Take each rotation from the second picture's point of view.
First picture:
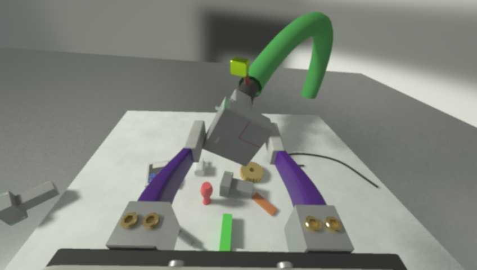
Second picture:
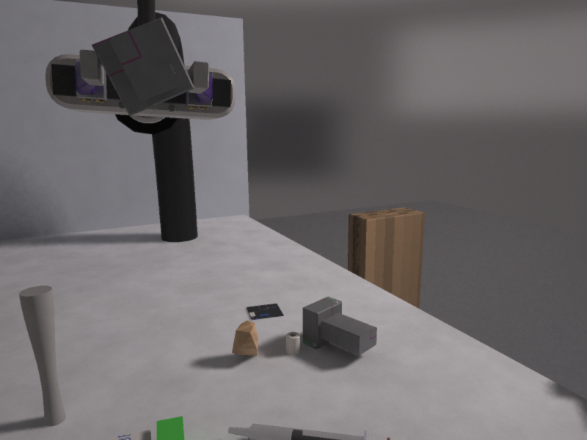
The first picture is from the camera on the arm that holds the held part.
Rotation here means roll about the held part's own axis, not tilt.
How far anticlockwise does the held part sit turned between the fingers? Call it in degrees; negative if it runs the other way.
27
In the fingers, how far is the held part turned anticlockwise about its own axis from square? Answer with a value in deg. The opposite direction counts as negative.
27
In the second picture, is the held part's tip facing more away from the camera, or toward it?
Toward
